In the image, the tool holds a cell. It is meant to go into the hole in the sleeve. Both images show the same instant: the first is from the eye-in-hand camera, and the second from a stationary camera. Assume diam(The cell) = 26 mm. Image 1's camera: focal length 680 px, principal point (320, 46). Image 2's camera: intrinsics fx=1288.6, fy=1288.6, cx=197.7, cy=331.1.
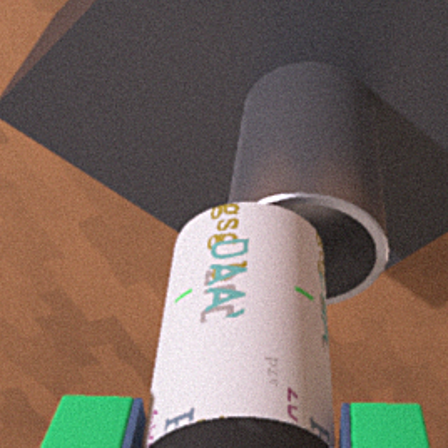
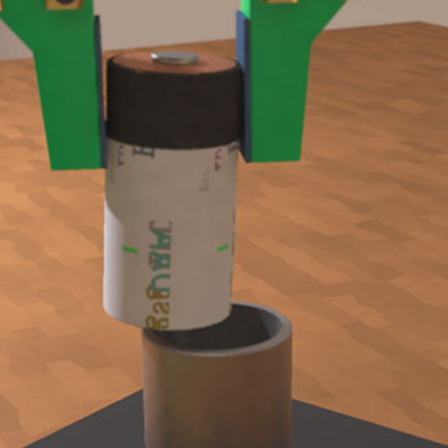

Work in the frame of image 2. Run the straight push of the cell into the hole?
No. Swing the cell's tail end 3° to the left, pivoting on its leading end. Shift the cell 0.0099 m to the right and 0.0029 m toward the viewer. Then slide it straight in.
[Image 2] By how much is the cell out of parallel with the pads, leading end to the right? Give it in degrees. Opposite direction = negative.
-3
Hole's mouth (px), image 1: (304, 255)
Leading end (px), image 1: (249, 253)
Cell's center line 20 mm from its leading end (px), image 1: (244, 357)
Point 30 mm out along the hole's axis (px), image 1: (298, 419)
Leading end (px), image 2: (167, 308)
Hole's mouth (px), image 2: (216, 325)
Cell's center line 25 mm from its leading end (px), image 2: (170, 189)
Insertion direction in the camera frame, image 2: [0.02, 0.93, 0.37]
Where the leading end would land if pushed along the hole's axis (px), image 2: (167, 321)
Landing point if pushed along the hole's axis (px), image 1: (251, 240)
